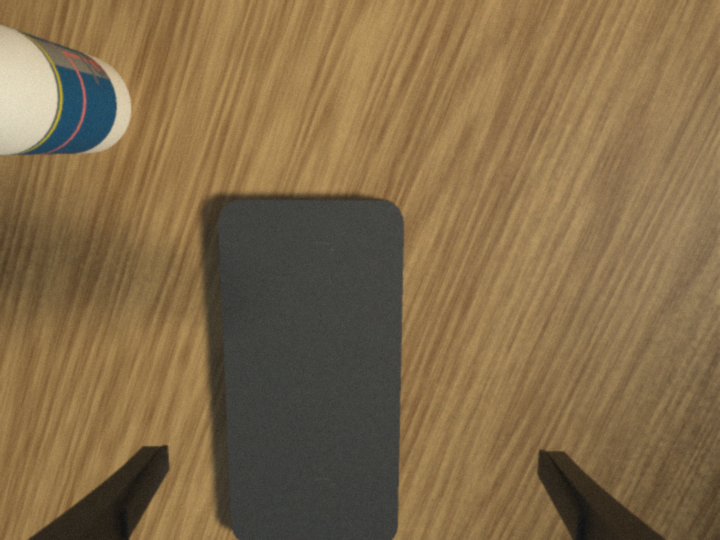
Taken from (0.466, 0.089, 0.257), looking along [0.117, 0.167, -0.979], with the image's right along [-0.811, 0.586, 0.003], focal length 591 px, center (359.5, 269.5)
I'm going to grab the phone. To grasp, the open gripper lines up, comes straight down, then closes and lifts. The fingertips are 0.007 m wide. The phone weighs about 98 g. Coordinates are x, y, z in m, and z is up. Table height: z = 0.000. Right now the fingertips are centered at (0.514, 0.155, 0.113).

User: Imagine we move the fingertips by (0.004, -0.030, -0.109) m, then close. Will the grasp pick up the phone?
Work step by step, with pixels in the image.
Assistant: Open fingertips: (196, 283) and (420, 286)
Their height above the table: 0.004 m
Way in: clear.
The fingers overlap it by 0.005 m from their tips.
Width at the pads: 0.077 m
Once gripped, the pads press on it head-on.
Weight: about 98 g
Center of mass: (313, 379), 0.044 m horizontally from the middle of where it's gripped
The pads can hold that.
Answer: Yes.

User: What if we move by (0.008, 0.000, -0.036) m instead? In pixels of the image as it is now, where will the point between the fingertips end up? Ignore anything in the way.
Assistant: (334, 415)

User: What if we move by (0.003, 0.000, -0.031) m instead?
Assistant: (346, 413)

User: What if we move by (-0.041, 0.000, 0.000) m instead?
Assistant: (483, 373)

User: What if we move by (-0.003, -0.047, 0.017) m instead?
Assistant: (242, 336)
